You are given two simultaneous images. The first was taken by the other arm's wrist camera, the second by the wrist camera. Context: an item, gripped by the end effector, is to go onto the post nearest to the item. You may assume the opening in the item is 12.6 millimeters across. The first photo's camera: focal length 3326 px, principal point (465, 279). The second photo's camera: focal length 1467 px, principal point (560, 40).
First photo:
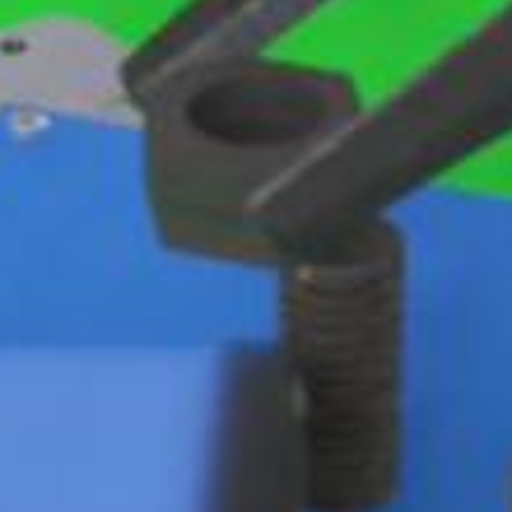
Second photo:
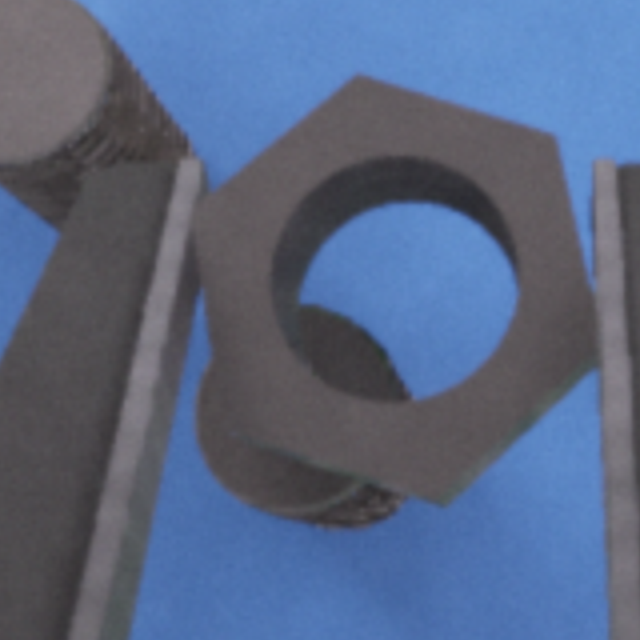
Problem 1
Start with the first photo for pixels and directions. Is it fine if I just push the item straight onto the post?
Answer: Not yet. Move the item 7.6 mm to the right and 3.1 mm nearer to the camera. Then guide it straight on.
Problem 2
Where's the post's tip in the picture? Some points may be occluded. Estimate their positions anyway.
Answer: (341, 237)
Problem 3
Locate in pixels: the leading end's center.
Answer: (256, 209)
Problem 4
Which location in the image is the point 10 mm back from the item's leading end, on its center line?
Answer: (256, 113)
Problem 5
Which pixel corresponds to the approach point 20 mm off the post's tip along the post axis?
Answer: (344, 41)
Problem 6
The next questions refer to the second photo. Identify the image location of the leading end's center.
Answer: (409, 310)
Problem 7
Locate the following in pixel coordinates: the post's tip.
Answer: (295, 407)
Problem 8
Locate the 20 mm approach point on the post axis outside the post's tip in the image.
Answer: (229, 356)
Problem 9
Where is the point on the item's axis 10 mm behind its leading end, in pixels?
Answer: (395, 276)
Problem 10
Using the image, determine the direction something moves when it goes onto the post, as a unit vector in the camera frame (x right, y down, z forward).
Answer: [-0.03, 0.35, 0.94]
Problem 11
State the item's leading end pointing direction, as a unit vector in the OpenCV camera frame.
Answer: [-0.03, 0.35, 0.94]
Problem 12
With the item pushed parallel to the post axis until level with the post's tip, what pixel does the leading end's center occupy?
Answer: (410, 313)
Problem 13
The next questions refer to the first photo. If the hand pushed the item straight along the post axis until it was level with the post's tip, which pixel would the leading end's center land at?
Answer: (256, 218)
